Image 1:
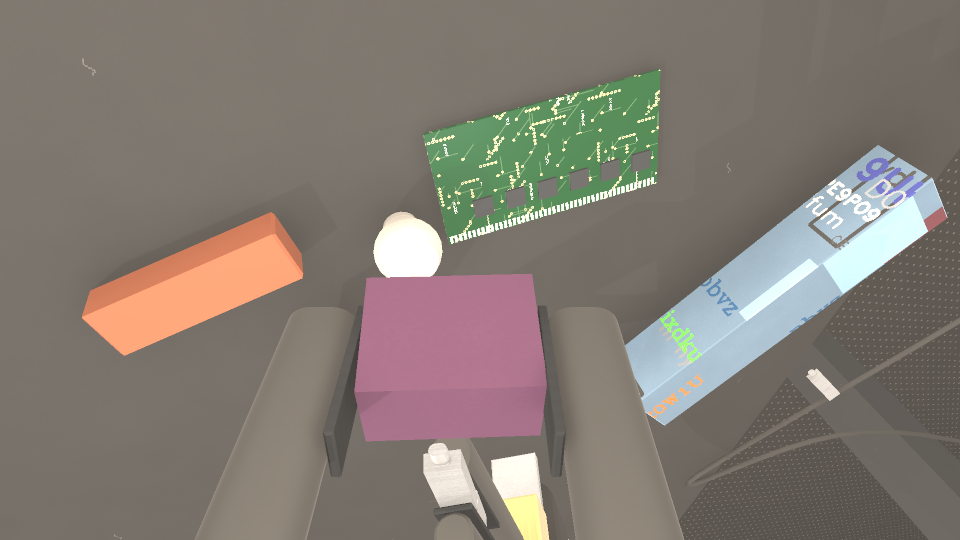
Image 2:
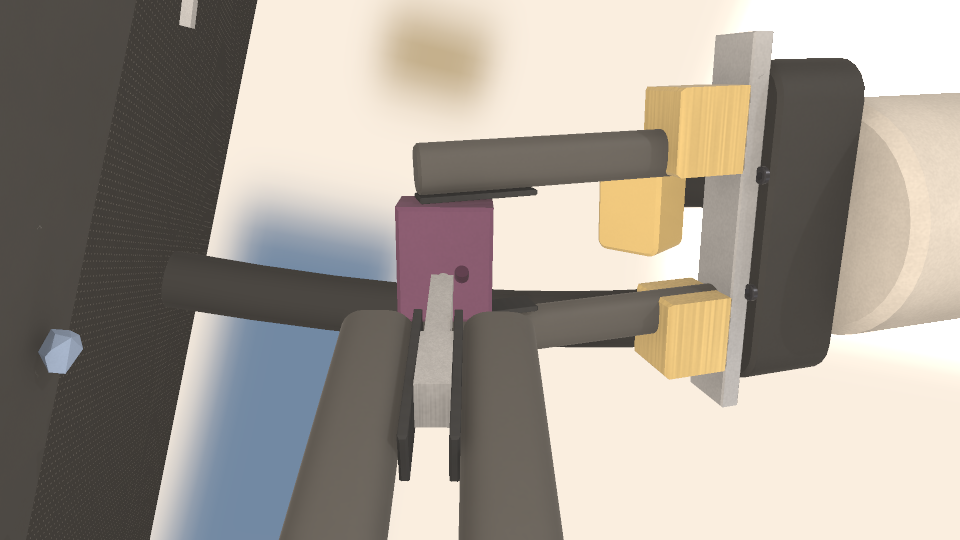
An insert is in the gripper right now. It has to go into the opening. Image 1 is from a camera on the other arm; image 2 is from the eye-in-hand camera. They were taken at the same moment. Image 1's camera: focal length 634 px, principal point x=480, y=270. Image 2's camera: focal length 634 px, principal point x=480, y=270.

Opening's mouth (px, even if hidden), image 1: x=463, y=401
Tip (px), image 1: x=437, y=449
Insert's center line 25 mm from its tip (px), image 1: x=458, y=500
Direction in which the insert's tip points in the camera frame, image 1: [-0.16, -0.69, -0.71]
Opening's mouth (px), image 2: x=461, y=274
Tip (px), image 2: x=443, y=281
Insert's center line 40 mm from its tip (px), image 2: x=433, y=398
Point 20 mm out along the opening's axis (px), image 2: x=459, y=300
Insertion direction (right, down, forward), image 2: [-0.01, -0.28, 0.96]
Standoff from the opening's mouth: 2.4 cm
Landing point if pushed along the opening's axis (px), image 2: x=447, y=252
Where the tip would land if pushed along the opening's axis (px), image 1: x=432, y=386
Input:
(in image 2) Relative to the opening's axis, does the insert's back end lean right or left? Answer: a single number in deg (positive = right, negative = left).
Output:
1.3
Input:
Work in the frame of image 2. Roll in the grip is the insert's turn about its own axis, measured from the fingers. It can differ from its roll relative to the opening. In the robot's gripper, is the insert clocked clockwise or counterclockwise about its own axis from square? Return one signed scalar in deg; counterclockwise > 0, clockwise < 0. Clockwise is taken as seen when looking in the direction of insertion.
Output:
0.0
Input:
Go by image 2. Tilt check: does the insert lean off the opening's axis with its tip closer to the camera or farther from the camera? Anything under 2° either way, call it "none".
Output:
Closer
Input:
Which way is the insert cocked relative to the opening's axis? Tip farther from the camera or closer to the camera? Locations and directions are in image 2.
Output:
Closer
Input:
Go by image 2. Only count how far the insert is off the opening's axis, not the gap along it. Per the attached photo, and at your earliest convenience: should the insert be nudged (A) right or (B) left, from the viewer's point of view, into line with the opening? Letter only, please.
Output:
A
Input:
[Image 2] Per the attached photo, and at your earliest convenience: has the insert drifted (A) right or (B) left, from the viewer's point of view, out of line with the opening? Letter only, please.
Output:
B
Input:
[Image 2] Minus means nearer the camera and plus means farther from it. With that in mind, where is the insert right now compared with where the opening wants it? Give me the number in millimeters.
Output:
-5 mm
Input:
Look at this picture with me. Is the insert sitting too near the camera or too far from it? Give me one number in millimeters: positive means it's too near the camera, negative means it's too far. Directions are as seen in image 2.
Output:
+5 mm
